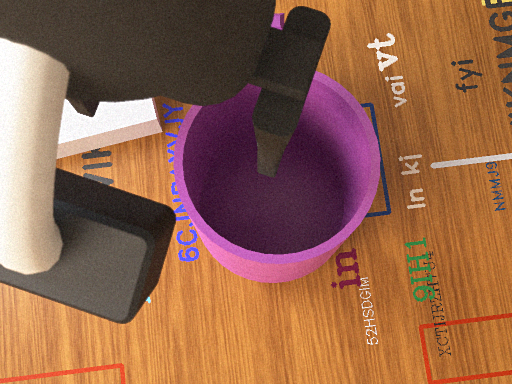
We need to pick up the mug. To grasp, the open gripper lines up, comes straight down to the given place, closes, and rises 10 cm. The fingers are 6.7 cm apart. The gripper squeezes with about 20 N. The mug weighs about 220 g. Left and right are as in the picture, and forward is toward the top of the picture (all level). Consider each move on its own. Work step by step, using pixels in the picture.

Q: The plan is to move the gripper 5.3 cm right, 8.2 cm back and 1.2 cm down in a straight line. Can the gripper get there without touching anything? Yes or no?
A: Path of the gripper's tip: (182, 125) to (320, 341)
Height above the table: 8.9 cm to 7.6 cm
After 3.1 cm, a finger hits the mug at (320, 244).
Answer: No

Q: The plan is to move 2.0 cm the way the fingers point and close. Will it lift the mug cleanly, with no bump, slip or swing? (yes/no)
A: Open fingertips: (111, 114) and (263, 164)
Their height above the table: 6.9 cm
Way in: clear.
The fingers overlap it by 2.2 cm from their tips.
Width at the pads: 0.4 cm
Once gripped, the pads press on it head-on.
Weight: about 220 g
Center of mass: (273, 175), 3.5 cm horizontally from the middle of where it's gripped
The pads can hold that.
Answer: yes
